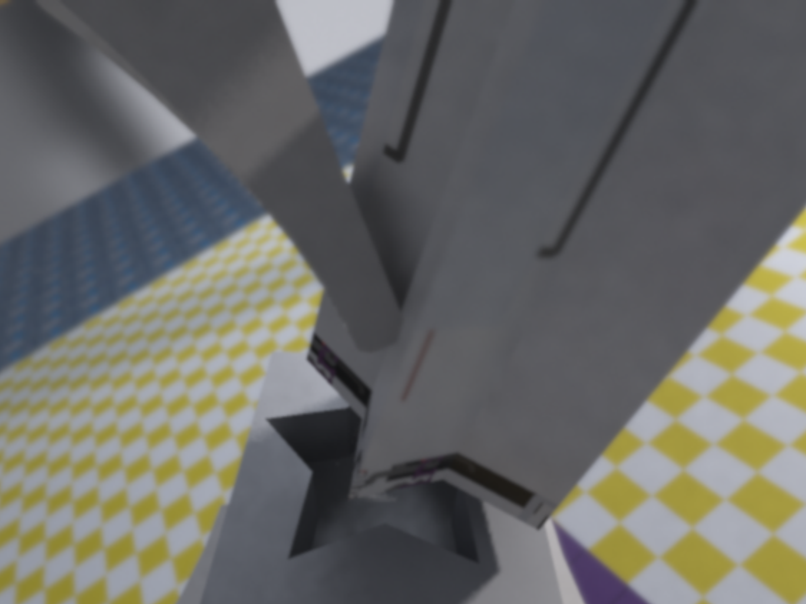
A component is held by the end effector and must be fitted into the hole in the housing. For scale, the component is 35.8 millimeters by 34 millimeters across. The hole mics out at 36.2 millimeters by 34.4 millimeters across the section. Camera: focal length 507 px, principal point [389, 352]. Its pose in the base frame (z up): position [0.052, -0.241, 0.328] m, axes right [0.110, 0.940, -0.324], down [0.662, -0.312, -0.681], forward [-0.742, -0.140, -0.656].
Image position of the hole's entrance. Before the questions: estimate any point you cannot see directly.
[386, 454]
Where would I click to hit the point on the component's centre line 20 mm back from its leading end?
[491, 299]
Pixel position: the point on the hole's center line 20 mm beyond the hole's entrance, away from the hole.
[389, 345]
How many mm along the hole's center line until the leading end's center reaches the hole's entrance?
5.6 mm
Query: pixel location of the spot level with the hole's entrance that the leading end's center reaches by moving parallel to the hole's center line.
[429, 447]
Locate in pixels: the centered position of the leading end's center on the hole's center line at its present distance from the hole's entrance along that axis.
[387, 428]
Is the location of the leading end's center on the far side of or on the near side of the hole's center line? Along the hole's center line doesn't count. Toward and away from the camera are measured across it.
far side
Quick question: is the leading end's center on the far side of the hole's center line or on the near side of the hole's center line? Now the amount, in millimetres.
1.8 mm to the far side
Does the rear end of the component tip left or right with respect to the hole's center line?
right
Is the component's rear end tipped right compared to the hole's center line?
yes
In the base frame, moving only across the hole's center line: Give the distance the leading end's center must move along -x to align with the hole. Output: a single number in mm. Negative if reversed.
-0.6
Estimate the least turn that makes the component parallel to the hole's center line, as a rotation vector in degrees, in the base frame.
[15, 2, -1]
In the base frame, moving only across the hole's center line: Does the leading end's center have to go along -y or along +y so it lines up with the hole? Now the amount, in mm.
5.7 mm -y
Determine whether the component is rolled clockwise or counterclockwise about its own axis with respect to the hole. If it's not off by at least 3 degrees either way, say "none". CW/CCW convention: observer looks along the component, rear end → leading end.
none
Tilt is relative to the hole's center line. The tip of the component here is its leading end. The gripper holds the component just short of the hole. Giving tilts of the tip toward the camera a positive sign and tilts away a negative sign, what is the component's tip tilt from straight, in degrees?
+5°
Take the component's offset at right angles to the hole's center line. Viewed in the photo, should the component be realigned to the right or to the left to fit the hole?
Left
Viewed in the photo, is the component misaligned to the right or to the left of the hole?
Right
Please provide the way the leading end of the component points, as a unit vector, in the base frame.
[0.03, -0.58, -0.81]
